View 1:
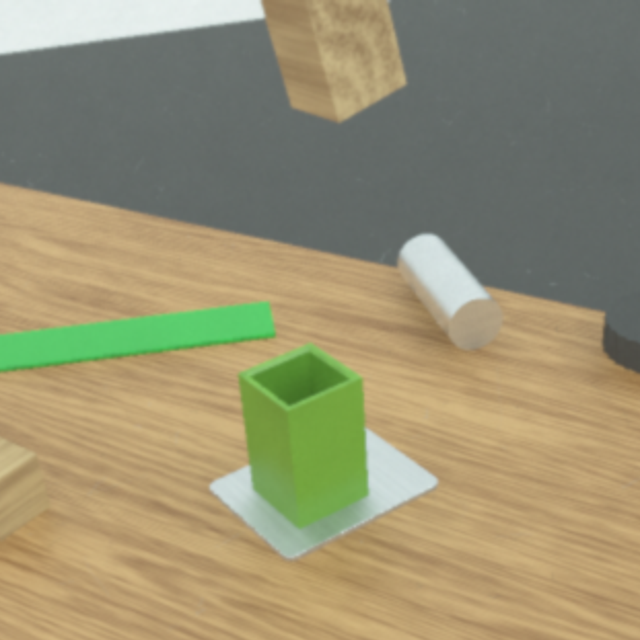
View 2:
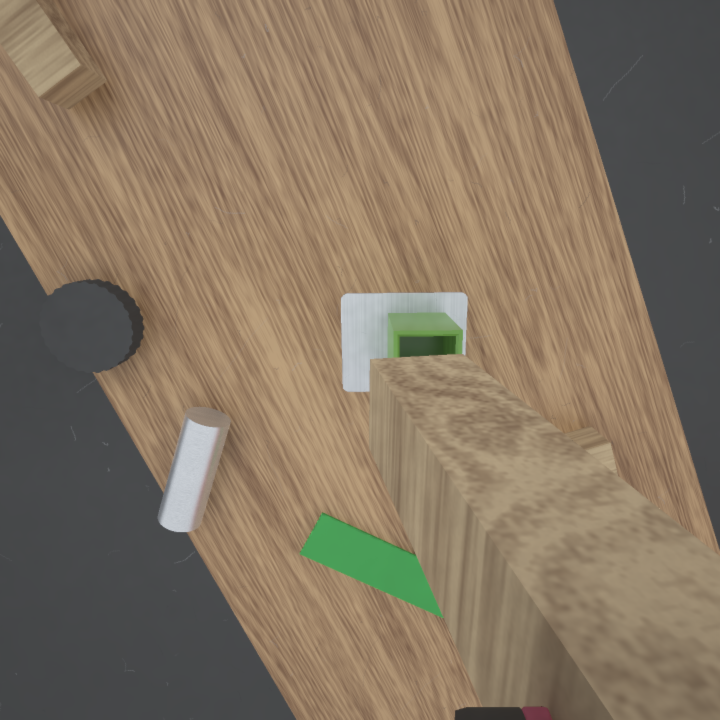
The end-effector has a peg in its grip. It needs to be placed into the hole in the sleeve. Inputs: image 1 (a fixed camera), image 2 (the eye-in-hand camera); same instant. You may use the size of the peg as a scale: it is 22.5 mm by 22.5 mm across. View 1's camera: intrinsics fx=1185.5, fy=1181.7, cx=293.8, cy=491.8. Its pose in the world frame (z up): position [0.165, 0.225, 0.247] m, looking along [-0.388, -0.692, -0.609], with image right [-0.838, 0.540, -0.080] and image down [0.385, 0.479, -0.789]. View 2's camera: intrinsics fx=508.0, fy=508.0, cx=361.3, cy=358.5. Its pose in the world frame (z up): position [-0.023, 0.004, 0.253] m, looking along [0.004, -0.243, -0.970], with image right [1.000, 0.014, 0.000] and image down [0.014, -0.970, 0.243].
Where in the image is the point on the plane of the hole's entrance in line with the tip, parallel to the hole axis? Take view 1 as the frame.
(363, 377)
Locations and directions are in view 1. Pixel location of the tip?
(348, 95)
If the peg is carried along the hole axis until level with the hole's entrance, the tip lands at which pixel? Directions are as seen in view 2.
(393, 330)
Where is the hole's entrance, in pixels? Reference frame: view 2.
(427, 364)
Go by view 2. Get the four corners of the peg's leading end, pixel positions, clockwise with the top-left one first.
(369, 358), (462, 353), (456, 439), (368, 447)
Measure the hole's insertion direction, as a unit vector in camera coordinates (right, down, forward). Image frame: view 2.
[0.00, -0.24, 0.97]
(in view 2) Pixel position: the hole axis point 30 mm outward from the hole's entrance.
(438, 385)
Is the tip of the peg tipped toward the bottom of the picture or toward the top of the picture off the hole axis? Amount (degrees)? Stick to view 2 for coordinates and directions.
4° up
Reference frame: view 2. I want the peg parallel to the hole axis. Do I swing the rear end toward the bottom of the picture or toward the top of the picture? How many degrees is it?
4° up
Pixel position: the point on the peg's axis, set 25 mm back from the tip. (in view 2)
(452, 450)
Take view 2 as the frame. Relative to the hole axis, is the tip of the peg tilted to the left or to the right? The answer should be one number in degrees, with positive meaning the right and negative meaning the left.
-11
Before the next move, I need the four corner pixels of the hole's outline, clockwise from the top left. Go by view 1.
(248, 373), (308, 348), (351, 377), (289, 404)
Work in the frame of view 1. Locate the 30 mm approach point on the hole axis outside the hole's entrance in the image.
(291, 290)
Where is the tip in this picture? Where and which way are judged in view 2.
(415, 401)
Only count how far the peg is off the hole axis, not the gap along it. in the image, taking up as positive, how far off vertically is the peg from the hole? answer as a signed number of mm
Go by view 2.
+14 mm
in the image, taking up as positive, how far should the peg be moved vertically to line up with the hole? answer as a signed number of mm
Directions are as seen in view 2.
-14 mm
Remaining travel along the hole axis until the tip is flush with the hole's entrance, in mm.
88 mm
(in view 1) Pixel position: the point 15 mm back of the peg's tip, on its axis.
(333, 41)
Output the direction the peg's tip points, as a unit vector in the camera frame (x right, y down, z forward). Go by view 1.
[0.28, 0.73, 0.62]
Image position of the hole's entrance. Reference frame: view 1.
(299, 375)
